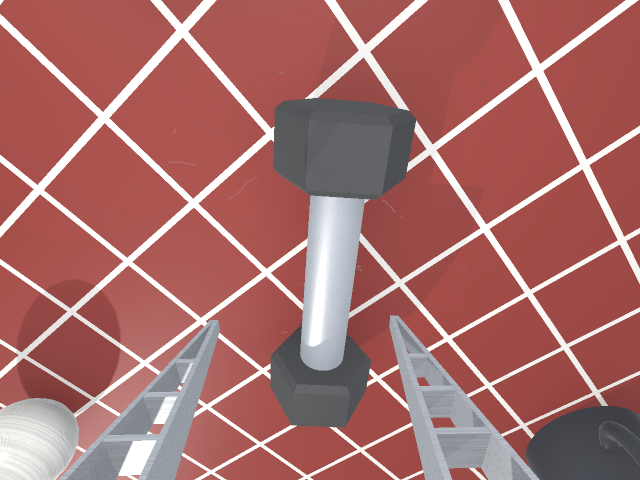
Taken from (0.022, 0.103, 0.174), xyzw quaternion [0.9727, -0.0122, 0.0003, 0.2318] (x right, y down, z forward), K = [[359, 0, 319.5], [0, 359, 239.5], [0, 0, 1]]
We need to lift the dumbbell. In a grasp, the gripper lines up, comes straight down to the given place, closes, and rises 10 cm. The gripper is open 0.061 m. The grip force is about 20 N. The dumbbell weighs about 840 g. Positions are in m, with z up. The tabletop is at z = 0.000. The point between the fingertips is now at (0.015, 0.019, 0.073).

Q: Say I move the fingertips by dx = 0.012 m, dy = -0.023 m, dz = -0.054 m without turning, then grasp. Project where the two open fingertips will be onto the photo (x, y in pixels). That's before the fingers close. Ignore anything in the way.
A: (274, 290) and (391, 287)

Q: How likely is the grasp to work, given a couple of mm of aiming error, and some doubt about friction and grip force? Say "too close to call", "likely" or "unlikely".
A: likely

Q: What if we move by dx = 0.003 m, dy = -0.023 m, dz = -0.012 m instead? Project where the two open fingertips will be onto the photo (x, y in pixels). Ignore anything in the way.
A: (242, 347) and (388, 344)

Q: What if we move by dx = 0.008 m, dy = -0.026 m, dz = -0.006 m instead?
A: (252, 365) and (403, 361)

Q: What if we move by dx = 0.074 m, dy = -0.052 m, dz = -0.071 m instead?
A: (384, 311) and (486, 309)

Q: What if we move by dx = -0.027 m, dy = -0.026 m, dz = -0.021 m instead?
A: (178, 339) and (316, 336)

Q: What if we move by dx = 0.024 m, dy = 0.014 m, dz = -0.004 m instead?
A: (283, 284) and (457, 280)

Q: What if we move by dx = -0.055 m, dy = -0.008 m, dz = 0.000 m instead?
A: (74, 346) and (239, 342)

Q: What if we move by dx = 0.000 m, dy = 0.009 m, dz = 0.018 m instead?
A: (199, 341) and (402, 336)
